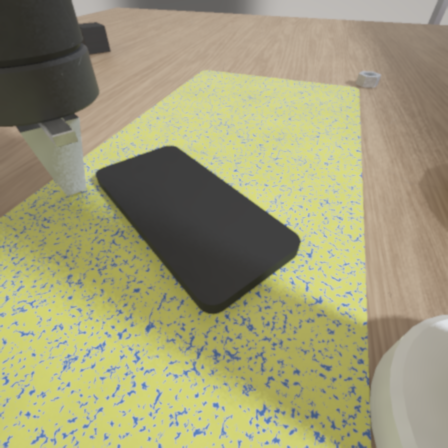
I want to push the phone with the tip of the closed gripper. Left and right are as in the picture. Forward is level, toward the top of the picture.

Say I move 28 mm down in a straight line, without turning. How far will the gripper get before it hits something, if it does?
About 6 mm
